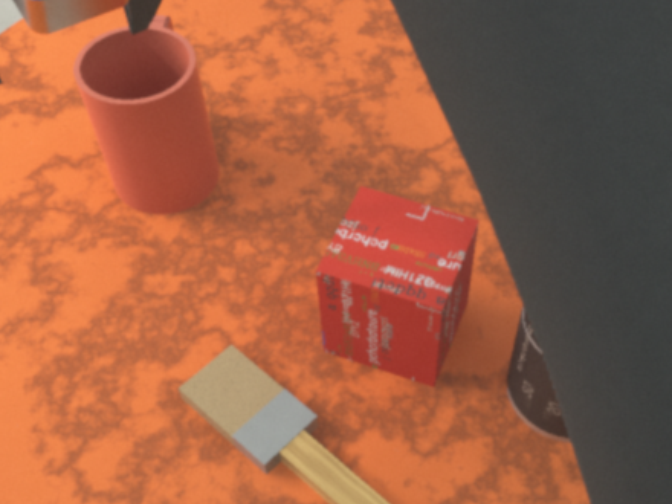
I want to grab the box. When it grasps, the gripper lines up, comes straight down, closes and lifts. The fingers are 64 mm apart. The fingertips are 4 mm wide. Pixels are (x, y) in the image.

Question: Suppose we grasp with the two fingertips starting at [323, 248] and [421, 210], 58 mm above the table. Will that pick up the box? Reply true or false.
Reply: false
